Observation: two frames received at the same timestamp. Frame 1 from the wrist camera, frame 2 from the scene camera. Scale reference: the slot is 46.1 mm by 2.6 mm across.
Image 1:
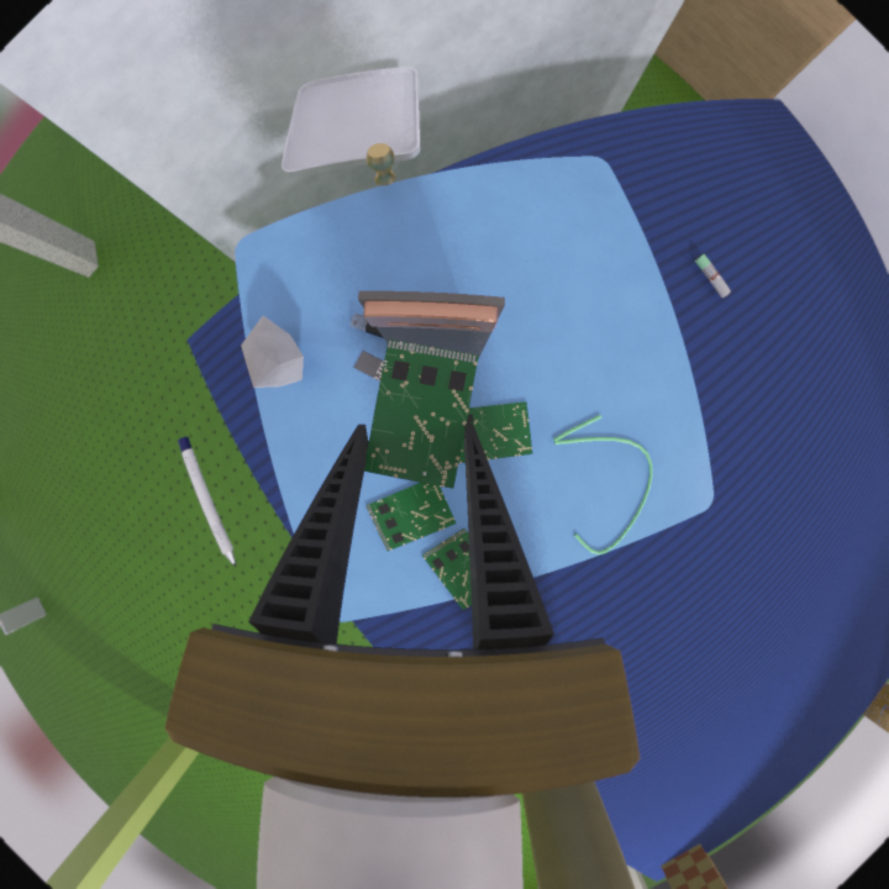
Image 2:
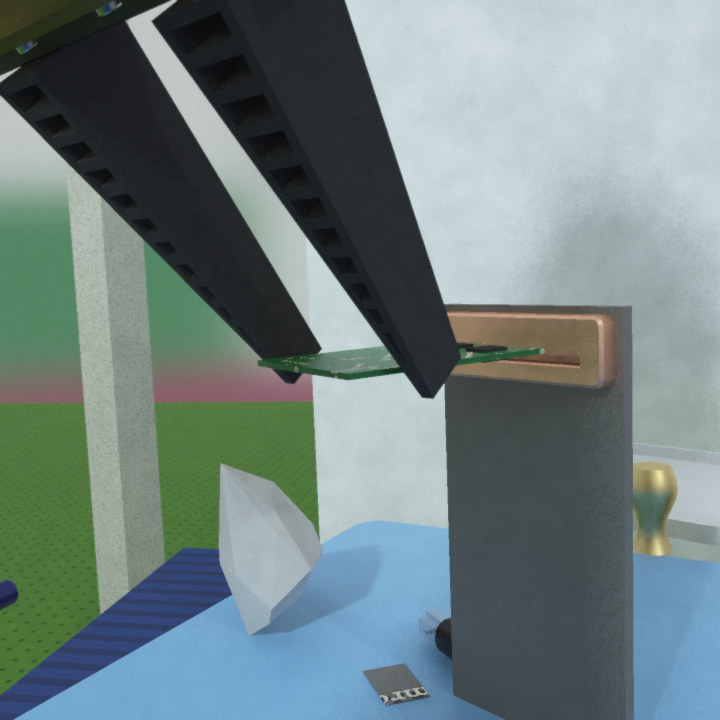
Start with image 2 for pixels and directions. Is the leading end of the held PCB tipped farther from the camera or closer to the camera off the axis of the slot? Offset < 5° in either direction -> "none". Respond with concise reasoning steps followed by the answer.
Leading end at (488, 346)
50 mm back along its center line: (350, 363)
If it were straight, that would be at (365, 363)
The difference has a component of 15.8 px farther from the camera
At about 2.49 px/mm, that's 15.8 / 2.49 = 6.3 mm
Its back end leans asin(6.3 / 50) = 7° that way, so its leading end points closer to the camera
Answer: closer
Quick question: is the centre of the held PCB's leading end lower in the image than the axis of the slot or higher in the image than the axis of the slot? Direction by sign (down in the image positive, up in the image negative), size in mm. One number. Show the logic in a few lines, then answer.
Leading end at (488, 346), slot at (514, 357)
Gap along the axis ≈ 12.7 mm
Pushed straight in, it lands at (515, 342)
Its miss has a component of 15.0 px up in the image
Scale that way ≈ 3.23 px/mm
Offset = 15.0 / 3.23 = 4.6 mm
Answer: -4.6
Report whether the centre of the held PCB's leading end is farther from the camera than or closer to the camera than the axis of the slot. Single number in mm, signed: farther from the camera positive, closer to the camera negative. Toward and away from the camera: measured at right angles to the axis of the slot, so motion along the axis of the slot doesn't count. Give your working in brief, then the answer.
Image 2: leading end at (488, 346), slot at (514, 357)
Image 1: leading end at (433, 347), slot at (434, 325)
Let g be the gap along the axis, d the offset away from image 2's camera, and s the offset downward in image 2
s ≈ -4.6 mm
In image 2 it looks 7.0 mm out along the axis: 0.62 g + 0.78 d + 0.01 s = 7.0
In image 1 it looks 10.9 mm out along the axis: 0.96 g + 0.06 d + 0.27 s = 10.9
Solving: g = 12.7 mm, d = -1.1 mm
Answer: -1.1
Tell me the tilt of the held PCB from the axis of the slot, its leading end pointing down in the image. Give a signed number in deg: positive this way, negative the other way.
1
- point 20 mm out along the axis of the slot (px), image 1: (432, 363)
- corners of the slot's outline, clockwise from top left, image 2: (458, 349), (578, 357), (578, 366), (459, 357)
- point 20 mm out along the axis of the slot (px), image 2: (472, 364)
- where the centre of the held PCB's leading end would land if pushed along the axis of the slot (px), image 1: (435, 322)
